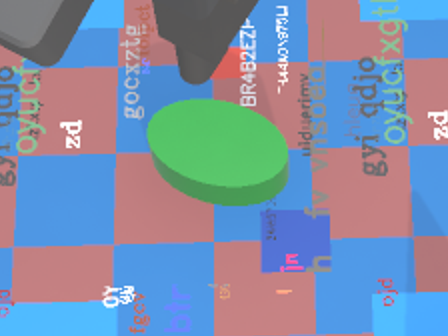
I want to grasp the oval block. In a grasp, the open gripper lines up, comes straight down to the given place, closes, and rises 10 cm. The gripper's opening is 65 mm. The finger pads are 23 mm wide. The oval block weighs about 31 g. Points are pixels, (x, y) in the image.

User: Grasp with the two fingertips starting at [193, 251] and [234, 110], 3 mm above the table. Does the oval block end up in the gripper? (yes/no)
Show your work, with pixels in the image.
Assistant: Way in: clear.
The fingers overlap it by 17 mm from their tips.
Width at the pads: 36 mm
Once gripped, the pads press on it head-on.
Weight: about 31 g
Center of mass: [218, 152], 0 mm horizontally from the middle of where it's gripped
The pads can hold that.
Answer: yes
